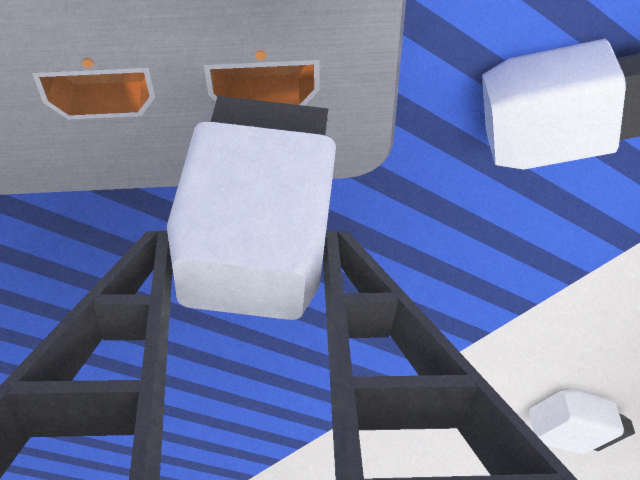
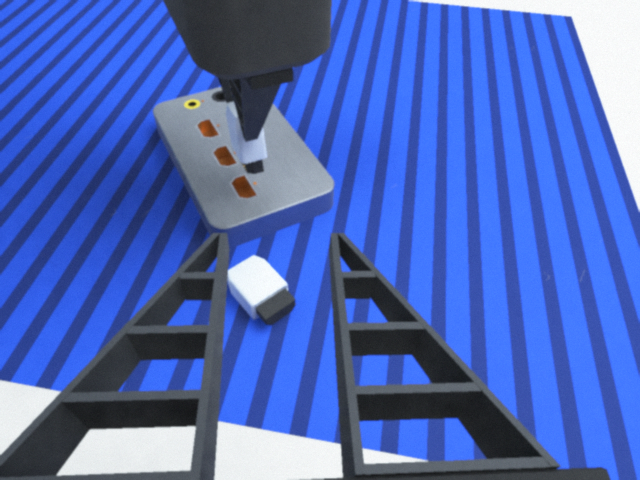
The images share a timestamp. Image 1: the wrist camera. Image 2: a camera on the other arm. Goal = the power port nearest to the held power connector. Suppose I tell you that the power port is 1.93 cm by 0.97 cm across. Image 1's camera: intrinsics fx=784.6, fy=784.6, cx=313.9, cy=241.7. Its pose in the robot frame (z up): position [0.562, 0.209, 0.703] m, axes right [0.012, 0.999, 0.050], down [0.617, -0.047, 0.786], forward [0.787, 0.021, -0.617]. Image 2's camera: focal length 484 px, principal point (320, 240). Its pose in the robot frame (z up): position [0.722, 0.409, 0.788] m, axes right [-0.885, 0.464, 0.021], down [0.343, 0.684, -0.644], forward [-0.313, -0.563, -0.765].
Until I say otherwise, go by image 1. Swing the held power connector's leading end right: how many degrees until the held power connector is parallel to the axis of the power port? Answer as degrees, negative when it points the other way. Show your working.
Leading end at (272, 120)
30 mm back along its center line: (245, 259)
If it were straight, that would be at (276, 261)
The difference has a component of 30.8 px left
At about 6.78 px/mm, that's 30.8 / 6.78 = 4.5 mm
Its tail end leans asin(4.5 / 30) = 9° that way, so its leading end points right
=> -9
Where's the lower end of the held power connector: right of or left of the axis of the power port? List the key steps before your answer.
Leading end at (272, 120), power port at (263, 87)
Gap along the axis ≈ 16.1 mm
Pushed straight in, it lands at (271, 60)
Its miss has a component of 8.0 px right
Scale that way ≈ 5.35 px/mm
Offset = 8.0 / 5.35 = 1.5 mm
=> Right
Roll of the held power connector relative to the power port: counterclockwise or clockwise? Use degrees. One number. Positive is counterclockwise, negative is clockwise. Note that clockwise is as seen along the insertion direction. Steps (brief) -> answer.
Across its leading end, its midline runs from (218, 114) to (326, 127)
Matched to the power port, that would run from (219, 117) to (326, 124)
So it's rolled about 4° clockwise
=> -4
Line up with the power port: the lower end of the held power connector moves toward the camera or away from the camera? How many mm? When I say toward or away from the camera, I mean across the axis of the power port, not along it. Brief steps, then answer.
Image 1: leading end at (272, 120), power port at (263, 87)
Image 2: leading end at (251, 165), power port at (243, 187)
Let g be the gap along the axis, d the offset away from image 1's camera, and s the offset to the right in image 1
s ≈ 1.5 mm
In image 1 it looks 5.7 mm out along the axis: 0.65 g + 0.76 d - 0.01 s = 5.7
In image 2 it looks 11.7 mm out along the axis: 0.73 g - 0.16 d - 0.67 s = 11.7
Solving: g = 16.0 mm, d = -6.2 mm
=> Away, 6.2 mm
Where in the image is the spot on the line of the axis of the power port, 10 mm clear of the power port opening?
(264, 123)
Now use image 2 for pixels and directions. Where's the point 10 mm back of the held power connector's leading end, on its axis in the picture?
(248, 150)
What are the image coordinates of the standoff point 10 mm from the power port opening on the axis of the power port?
(241, 175)
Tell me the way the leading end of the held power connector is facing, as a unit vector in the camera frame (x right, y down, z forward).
[0.04, 0.74, 0.67]
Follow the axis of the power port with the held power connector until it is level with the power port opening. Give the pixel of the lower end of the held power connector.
(253, 186)
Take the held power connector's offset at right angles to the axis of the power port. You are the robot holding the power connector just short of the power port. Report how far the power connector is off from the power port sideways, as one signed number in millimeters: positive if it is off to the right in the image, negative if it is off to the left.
+6.4 mm
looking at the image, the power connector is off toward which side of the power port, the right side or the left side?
the right side
